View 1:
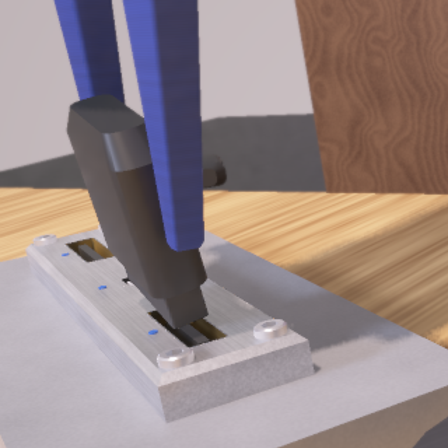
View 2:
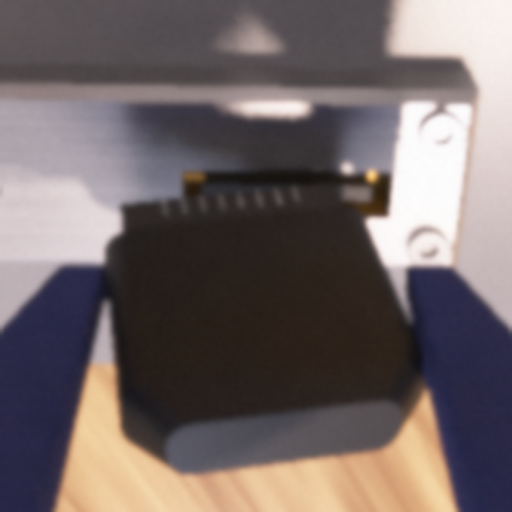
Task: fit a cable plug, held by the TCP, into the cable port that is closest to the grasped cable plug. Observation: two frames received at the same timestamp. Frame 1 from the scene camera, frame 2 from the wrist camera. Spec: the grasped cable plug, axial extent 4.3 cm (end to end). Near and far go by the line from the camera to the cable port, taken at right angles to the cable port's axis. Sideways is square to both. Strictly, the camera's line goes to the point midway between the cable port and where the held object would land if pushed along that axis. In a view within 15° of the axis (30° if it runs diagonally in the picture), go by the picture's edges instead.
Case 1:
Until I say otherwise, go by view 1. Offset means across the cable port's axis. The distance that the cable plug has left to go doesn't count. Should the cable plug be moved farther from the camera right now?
No

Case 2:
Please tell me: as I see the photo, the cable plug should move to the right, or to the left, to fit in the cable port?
To the right

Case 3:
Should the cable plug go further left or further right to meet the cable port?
right

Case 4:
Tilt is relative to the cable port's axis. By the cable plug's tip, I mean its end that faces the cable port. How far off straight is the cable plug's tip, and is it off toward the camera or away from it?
12°, away from the camera

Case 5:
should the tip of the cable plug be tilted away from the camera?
no

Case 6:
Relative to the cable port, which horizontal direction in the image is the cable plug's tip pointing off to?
Right

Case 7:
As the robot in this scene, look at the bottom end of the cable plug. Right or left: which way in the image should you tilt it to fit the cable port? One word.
left

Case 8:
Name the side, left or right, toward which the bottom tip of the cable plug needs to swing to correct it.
left
